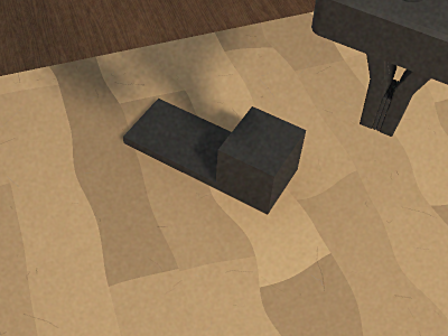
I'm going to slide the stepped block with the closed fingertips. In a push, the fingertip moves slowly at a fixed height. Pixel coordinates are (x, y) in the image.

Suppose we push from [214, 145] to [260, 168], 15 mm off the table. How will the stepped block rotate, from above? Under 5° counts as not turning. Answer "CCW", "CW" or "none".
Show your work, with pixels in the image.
In the image, it goes mostly right.
The center of mass is at [240, 155]. Projected to the push's height, it's at [239, 159].
The push's line passes through the center of mass.
Pushing right, through the center of mass, slides it with almost no turn.
Answer: none
